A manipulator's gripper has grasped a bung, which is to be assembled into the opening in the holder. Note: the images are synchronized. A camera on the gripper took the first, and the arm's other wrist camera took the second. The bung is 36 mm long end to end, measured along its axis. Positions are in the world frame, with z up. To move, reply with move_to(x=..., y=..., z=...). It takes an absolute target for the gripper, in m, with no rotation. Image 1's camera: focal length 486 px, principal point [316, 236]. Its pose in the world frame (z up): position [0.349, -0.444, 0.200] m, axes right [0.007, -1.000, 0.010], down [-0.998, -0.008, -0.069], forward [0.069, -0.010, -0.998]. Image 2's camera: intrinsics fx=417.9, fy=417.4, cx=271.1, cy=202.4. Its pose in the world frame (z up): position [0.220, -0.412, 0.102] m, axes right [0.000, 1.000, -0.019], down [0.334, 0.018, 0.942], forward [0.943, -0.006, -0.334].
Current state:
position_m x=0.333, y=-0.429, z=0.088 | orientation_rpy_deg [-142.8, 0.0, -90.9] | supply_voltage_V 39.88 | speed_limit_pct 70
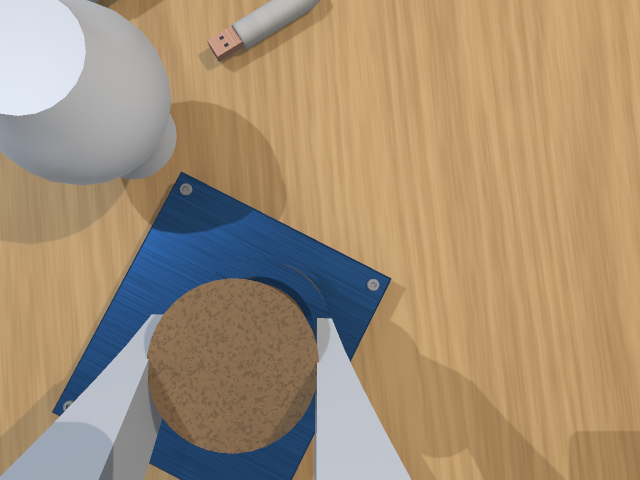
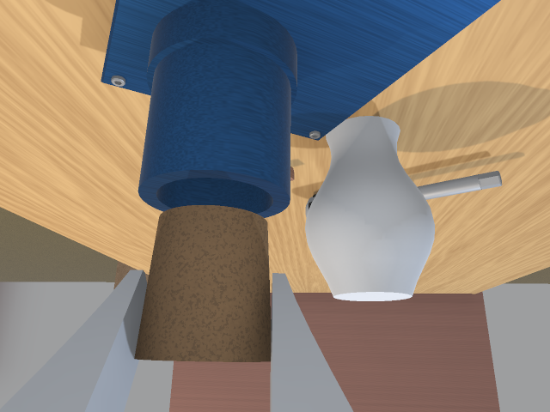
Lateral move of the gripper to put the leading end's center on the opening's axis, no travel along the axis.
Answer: move_to(x=0.333, y=-0.429, z=0.088)
